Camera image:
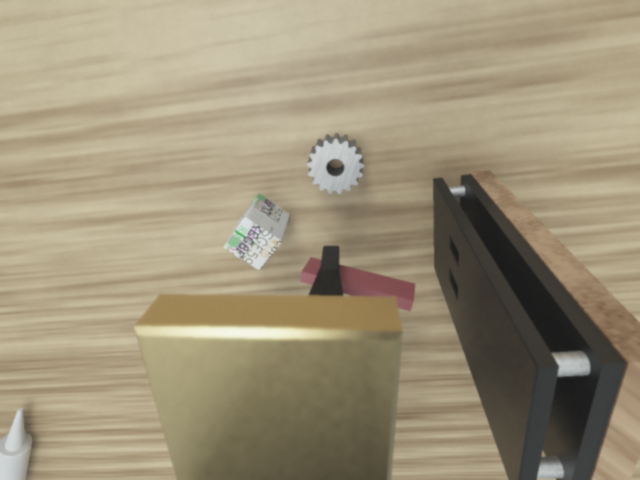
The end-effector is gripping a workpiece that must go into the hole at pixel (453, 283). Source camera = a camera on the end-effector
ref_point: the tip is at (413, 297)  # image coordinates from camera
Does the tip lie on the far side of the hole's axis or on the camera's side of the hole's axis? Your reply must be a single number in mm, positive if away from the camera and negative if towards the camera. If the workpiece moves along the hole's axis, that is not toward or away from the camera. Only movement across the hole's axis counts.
+5.6
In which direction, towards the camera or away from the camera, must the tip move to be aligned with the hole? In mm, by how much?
Towards, 5.6 mm
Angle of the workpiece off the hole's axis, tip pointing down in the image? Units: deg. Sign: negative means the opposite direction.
+19
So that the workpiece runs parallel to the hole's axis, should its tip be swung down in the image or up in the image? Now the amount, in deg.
Up, 19°
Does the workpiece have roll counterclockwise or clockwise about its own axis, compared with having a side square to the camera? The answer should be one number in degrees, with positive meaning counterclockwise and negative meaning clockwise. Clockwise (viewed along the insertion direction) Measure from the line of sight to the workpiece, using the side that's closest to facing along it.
-32
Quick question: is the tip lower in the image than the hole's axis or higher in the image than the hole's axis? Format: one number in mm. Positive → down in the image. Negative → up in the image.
+4.3
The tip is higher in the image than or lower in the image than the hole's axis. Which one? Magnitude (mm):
Lower, 4.3 mm
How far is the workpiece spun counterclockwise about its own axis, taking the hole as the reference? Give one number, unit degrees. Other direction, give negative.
+4
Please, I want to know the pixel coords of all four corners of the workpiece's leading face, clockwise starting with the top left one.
(415, 283), (413, 300), (410, 311), (412, 293)
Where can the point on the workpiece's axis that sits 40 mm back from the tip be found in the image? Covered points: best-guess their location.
(321, 273)
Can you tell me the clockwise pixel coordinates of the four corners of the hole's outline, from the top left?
(449, 267), (457, 287), (457, 299), (449, 279)
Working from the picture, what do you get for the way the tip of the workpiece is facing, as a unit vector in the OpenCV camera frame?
[0.95, 0.23, -0.19]
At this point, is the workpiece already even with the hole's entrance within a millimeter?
No
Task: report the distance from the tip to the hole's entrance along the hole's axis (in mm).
15.6 mm
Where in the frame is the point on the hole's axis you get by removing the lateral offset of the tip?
(413, 286)
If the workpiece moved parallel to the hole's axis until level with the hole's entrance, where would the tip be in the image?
(452, 294)
